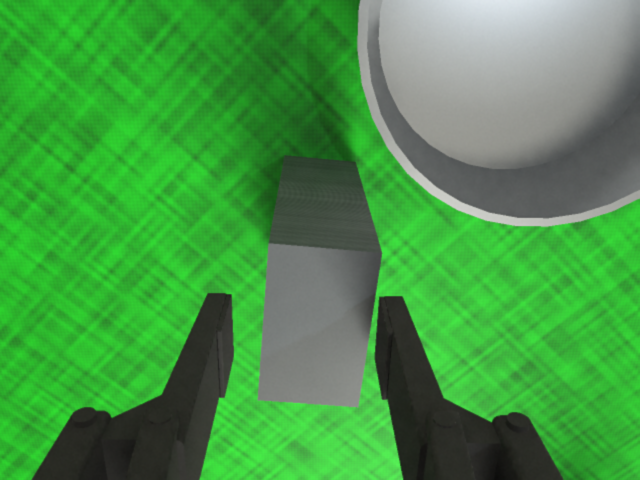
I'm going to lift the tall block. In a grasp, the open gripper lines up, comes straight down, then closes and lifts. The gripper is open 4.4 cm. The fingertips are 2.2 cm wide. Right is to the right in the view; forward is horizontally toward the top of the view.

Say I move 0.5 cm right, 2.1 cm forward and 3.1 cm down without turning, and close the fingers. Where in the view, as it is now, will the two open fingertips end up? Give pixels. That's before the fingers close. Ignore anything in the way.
[255, 224] and [383, 227]

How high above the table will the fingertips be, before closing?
7.8 cm

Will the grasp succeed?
Yes.

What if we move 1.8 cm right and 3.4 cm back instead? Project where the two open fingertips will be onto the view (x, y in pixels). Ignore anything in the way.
[292, 413] and [425, 415]

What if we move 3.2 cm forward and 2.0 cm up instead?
[215, 257] and [389, 260]

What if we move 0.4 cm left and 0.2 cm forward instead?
[218, 318] and [362, 320]

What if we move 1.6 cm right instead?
[284, 324] and [426, 327]

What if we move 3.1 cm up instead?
[217, 389] and [389, 392]

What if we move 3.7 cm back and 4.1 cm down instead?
[252, 350] and [361, 351]

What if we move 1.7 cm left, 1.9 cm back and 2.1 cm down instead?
[197, 340] and [321, 342]
